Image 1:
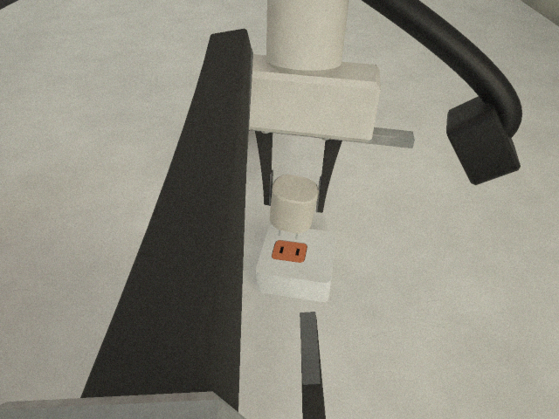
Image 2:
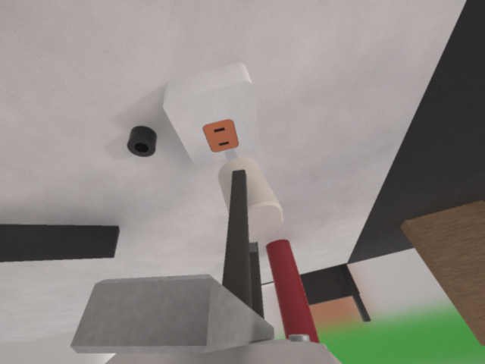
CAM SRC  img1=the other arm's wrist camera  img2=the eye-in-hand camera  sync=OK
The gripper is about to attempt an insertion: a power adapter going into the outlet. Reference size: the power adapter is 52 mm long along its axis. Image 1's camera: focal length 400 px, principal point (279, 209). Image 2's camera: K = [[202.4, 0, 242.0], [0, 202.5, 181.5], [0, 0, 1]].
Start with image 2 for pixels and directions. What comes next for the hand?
Tilt the power adapter's rear end 8° to the left and 8° further from the camera, pivoting on its leading end. Shift the power adapter 4.0 mm to the left. Then push it straight in.
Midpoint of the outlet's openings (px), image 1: (289, 250)
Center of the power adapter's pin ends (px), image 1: (288, 234)
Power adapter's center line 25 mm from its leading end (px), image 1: (291, 213)
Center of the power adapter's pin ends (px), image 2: (231, 158)
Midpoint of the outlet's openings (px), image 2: (221, 137)
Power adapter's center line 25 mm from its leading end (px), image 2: (242, 185)
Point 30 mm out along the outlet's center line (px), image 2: (226, 169)
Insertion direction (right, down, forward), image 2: [-0.16, -0.78, 0.60]
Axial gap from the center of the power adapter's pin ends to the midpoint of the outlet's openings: 22.2 mm
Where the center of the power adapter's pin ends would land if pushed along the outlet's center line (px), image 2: (227, 135)
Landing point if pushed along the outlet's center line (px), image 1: (288, 254)

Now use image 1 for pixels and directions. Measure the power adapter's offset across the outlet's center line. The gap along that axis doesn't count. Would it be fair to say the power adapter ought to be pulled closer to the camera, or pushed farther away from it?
pushed

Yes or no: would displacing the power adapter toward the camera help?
No
